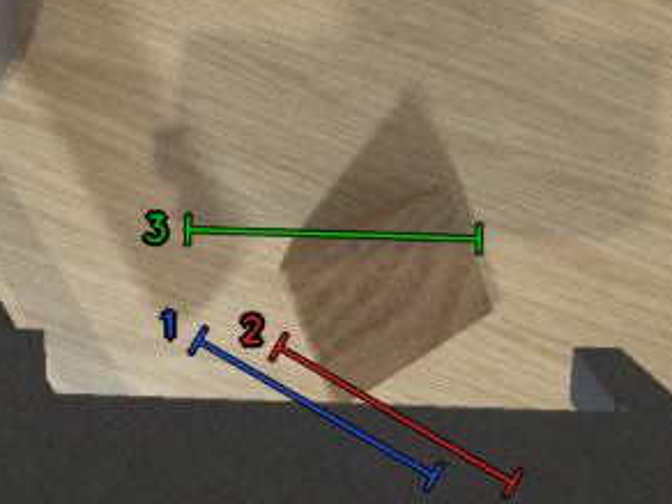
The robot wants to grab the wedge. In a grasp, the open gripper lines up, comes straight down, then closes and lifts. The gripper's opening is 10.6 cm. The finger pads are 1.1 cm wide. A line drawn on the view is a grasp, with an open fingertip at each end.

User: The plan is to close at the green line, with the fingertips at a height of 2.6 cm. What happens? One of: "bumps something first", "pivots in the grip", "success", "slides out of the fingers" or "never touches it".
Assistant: slides out of the fingers
